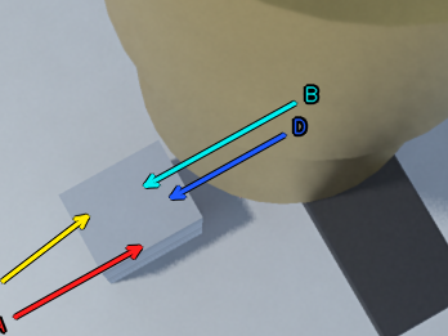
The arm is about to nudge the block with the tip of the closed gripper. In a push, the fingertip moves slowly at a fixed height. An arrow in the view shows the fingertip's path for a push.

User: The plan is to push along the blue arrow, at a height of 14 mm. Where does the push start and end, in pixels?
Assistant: From [283, 135] to [172, 197]

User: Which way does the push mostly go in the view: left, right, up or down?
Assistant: left

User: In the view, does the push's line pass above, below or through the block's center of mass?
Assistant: Through it

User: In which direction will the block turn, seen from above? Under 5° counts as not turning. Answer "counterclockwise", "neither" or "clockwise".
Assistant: neither
